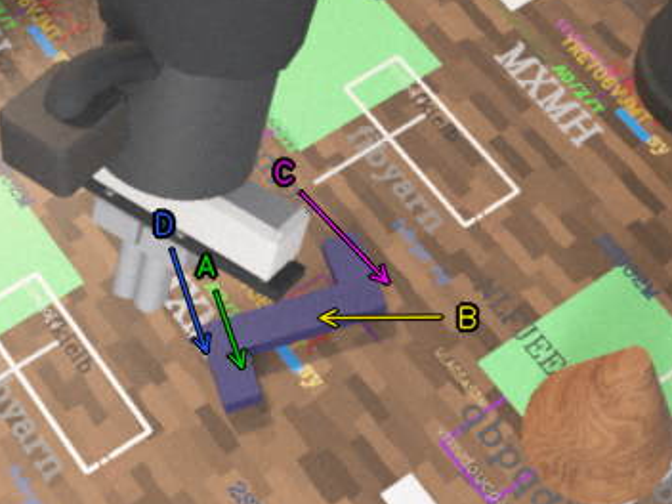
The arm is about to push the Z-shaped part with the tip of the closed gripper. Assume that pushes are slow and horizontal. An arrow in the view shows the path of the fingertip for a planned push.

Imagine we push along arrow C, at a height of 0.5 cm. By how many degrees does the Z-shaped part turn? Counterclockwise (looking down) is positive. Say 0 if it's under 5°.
-29
